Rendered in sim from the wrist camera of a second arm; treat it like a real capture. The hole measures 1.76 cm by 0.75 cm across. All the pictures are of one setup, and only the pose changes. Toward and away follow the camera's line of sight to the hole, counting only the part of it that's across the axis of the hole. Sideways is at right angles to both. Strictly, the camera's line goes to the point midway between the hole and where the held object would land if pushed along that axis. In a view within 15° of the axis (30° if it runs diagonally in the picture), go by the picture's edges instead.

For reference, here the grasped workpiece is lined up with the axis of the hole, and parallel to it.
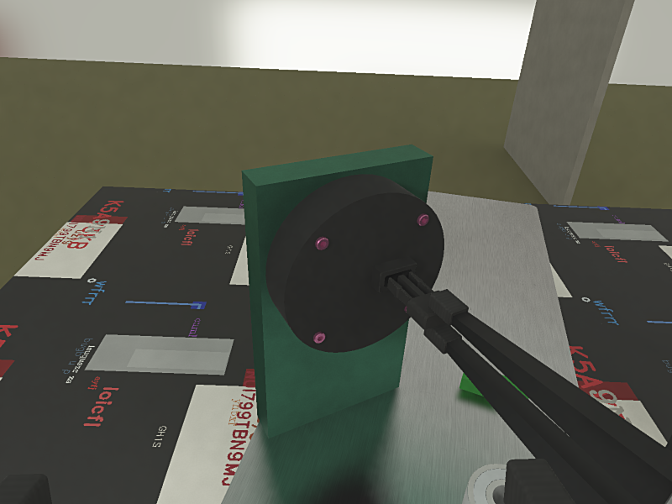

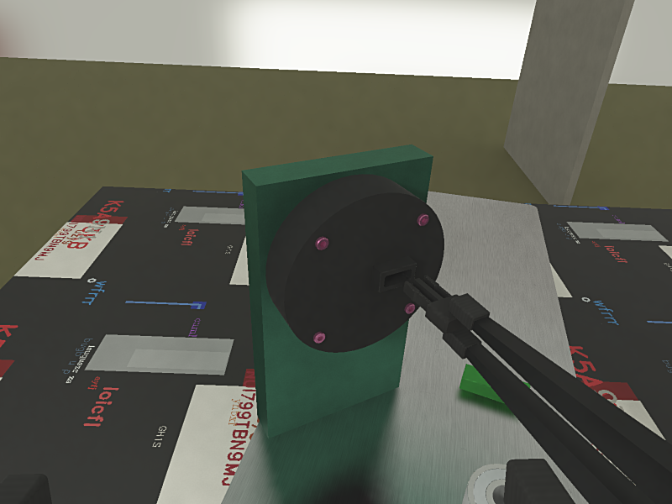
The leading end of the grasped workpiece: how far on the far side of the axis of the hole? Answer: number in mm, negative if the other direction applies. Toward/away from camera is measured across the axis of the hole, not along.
4.0
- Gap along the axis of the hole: 7.8 mm

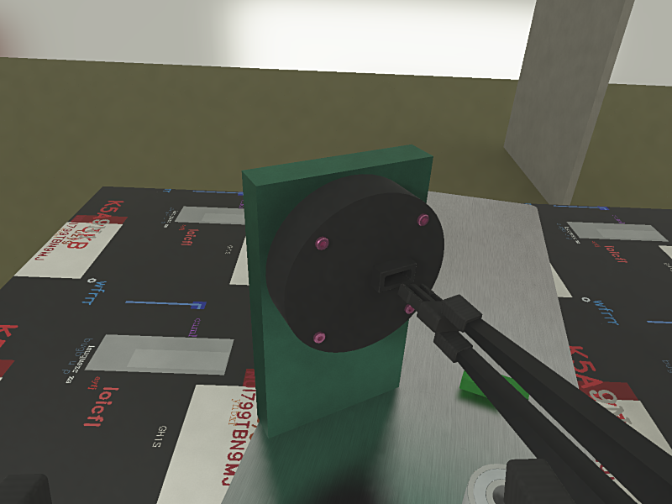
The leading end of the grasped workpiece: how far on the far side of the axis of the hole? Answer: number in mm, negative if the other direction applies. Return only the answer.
4.7
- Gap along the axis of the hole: 7.5 mm

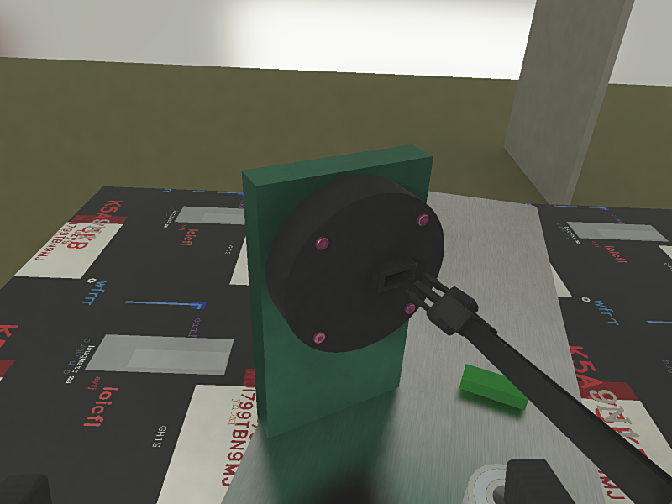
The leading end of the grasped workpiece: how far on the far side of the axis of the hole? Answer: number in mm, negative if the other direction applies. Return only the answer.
4.2
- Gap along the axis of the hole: 9.6 mm

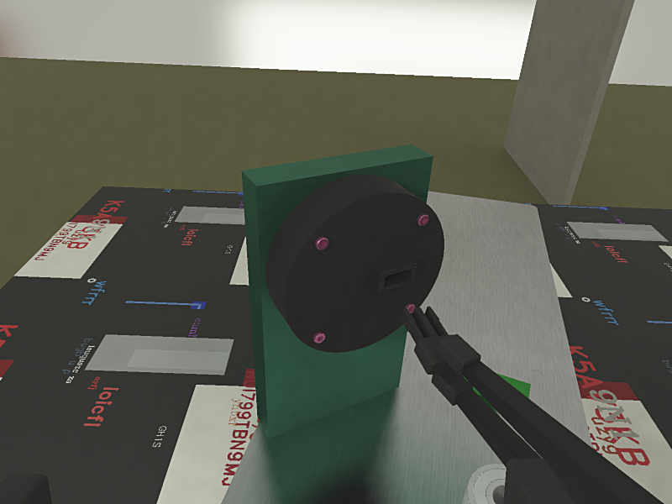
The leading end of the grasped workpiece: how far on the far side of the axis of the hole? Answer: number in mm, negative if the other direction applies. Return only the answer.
-0.3
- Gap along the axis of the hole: 24.3 mm

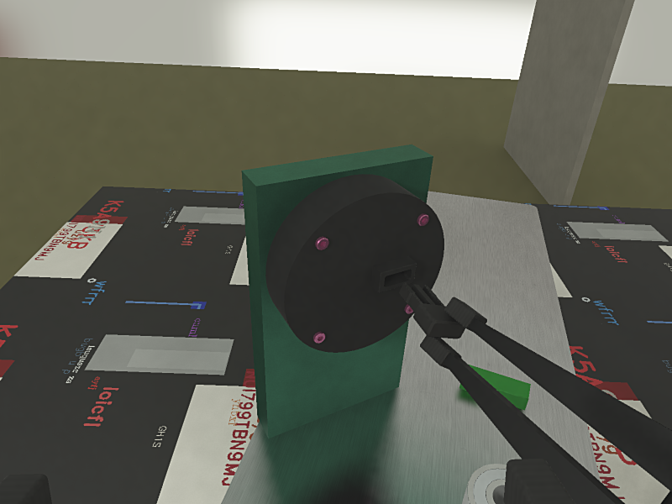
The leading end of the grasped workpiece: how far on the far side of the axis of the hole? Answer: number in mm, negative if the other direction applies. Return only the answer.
1.1
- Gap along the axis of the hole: 12.0 mm

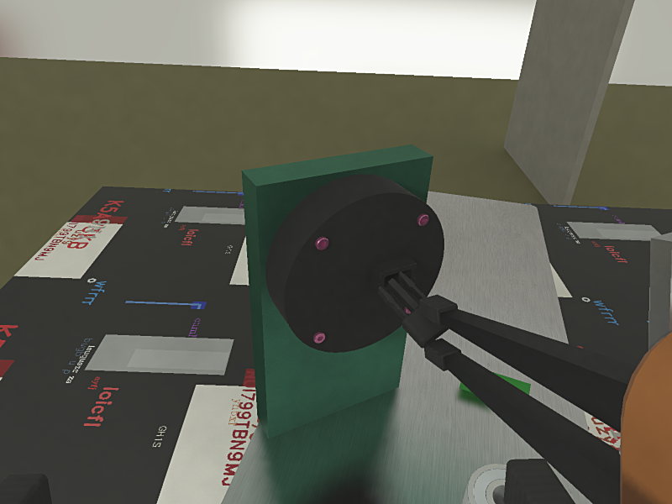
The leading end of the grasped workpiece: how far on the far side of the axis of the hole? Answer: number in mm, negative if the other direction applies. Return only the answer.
-14.0
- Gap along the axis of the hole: 10.1 mm

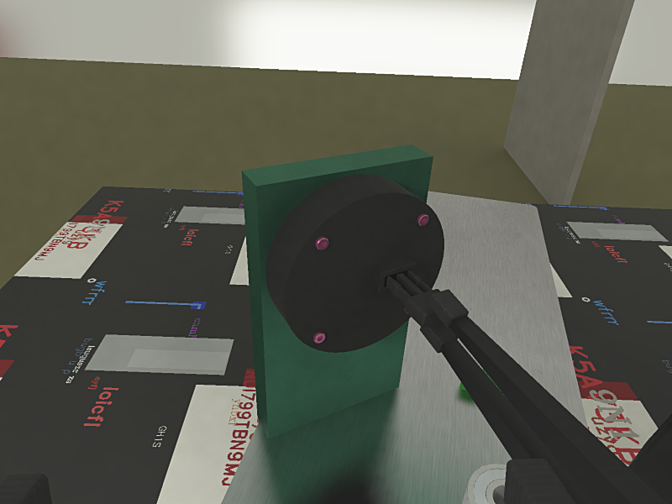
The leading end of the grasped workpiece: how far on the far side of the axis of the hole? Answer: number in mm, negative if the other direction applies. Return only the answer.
0.1
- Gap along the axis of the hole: 0.2 mm
